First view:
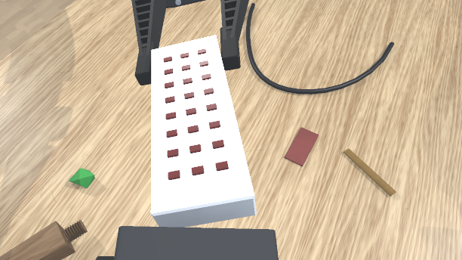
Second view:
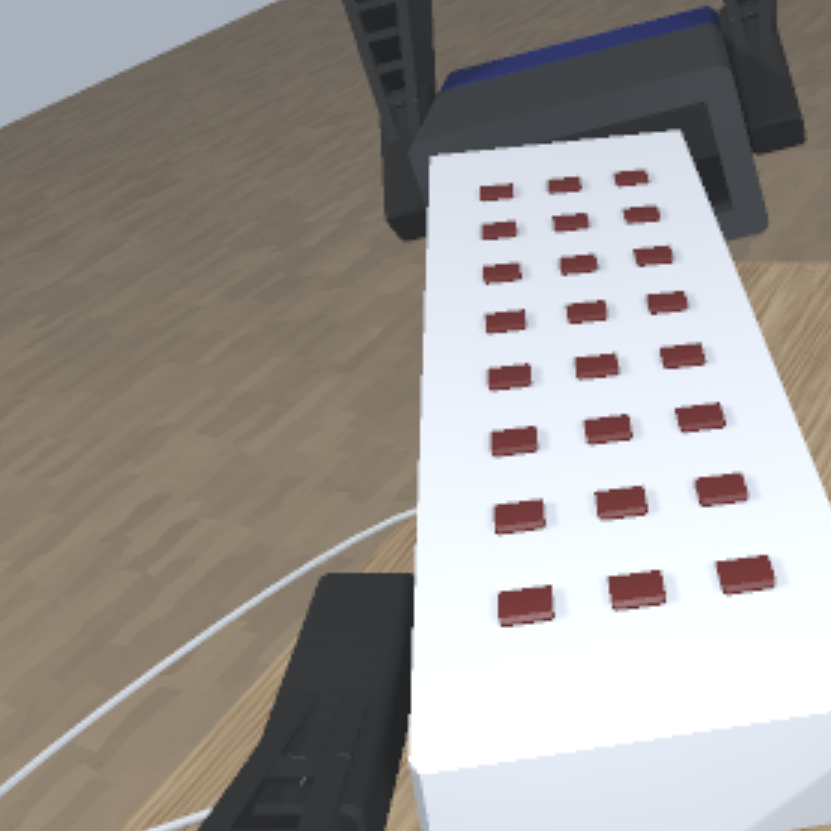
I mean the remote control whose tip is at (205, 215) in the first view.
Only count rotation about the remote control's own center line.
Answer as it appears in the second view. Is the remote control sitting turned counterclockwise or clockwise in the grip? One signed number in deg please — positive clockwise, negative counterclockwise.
-3
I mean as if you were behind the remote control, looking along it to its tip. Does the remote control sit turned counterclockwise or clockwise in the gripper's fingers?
counterclockwise
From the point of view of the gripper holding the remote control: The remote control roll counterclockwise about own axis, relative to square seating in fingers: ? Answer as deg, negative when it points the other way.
3
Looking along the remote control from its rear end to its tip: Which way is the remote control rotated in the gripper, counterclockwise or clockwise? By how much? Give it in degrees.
3 degrees counterclockwise
